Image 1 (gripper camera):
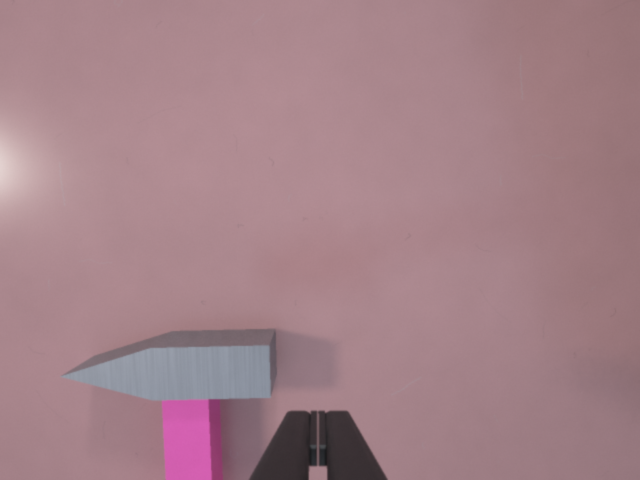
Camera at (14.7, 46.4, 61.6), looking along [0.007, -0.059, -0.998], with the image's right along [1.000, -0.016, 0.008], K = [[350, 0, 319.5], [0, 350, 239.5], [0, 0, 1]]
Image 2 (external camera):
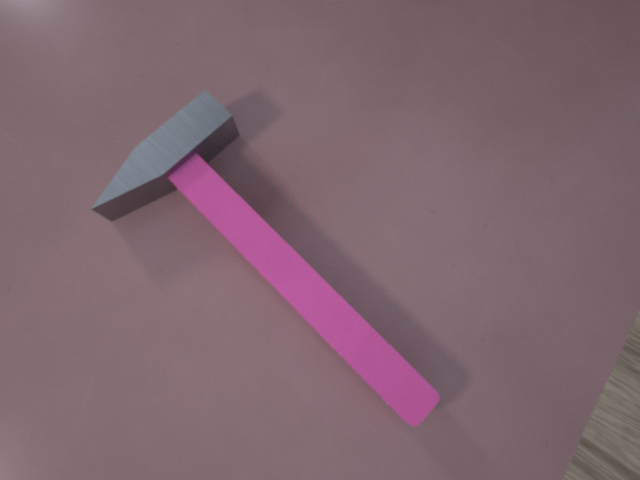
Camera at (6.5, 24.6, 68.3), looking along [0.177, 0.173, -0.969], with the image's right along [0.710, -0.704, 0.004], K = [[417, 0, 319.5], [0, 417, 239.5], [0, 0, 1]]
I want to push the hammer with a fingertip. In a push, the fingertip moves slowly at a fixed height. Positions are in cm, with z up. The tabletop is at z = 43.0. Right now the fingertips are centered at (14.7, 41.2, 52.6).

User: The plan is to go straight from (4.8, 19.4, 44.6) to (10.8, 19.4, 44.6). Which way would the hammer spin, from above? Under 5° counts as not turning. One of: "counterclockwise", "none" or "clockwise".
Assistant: counterclockwise
